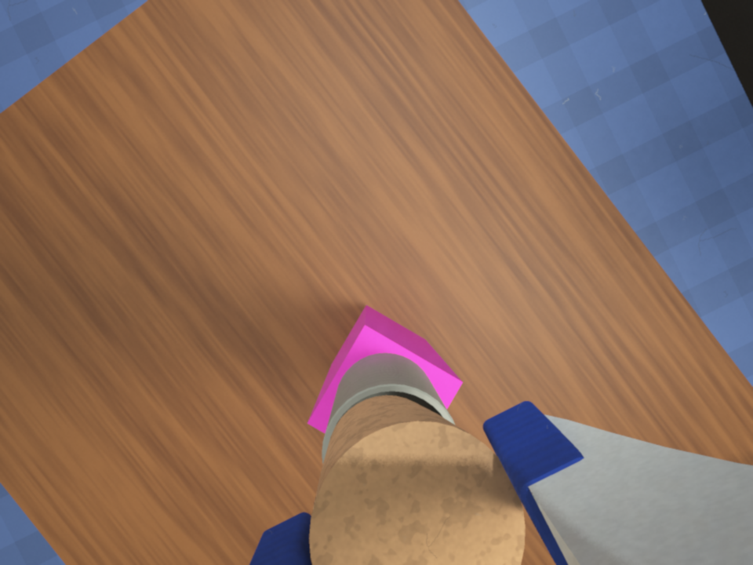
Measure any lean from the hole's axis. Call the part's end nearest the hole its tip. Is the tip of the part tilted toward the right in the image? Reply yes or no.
no
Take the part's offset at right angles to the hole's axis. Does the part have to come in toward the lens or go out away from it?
out
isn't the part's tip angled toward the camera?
no
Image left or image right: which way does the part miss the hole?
Image left
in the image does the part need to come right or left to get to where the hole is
right
